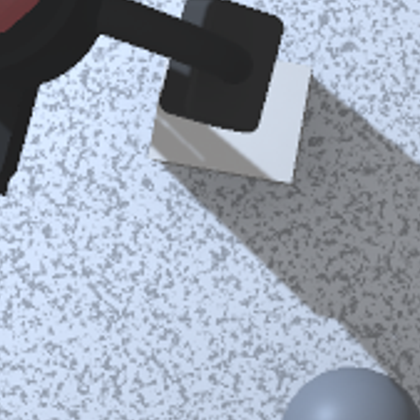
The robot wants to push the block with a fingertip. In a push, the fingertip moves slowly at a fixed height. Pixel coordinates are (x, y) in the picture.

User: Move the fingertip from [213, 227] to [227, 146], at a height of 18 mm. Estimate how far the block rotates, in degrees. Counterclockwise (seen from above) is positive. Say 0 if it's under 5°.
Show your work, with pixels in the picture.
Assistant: In the picture, it goes mostly up.
The center of mass is at [233, 116].
The push's line passes through the center of mass.
Pushing up, through the center of mass, slides it with almost no turn.
Answer: 0
